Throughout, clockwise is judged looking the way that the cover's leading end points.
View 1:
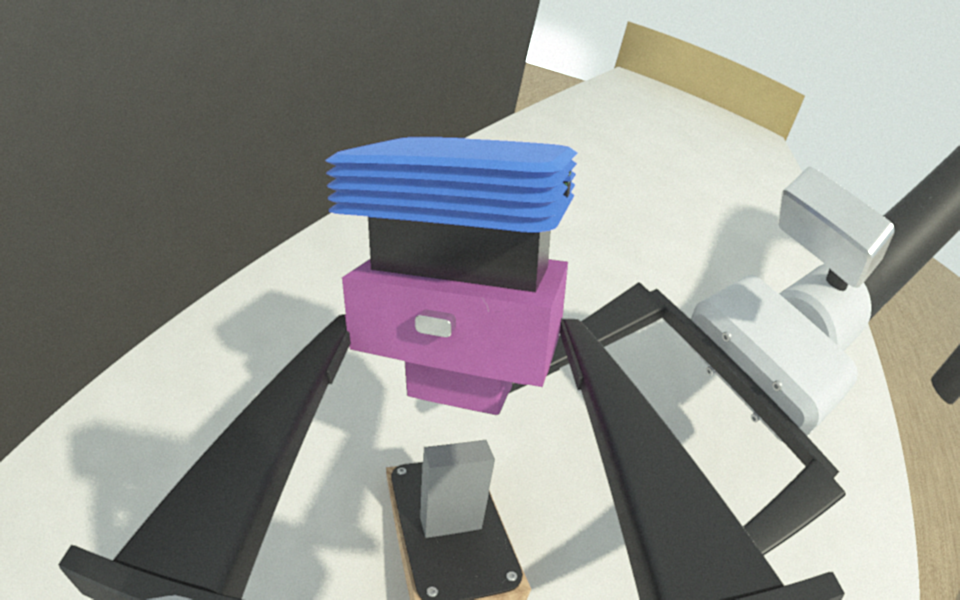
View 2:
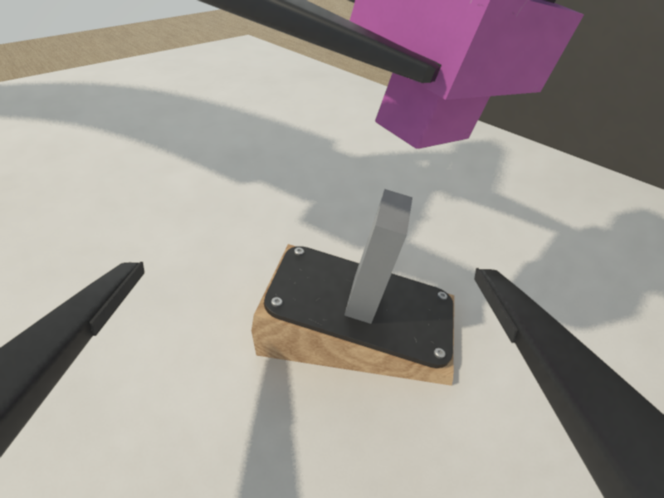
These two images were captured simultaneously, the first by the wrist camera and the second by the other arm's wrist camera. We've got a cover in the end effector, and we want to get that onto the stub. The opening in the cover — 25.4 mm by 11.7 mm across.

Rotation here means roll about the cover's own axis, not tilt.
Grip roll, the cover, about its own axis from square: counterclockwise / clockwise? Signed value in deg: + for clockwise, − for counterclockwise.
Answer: 17
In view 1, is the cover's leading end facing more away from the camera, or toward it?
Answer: away
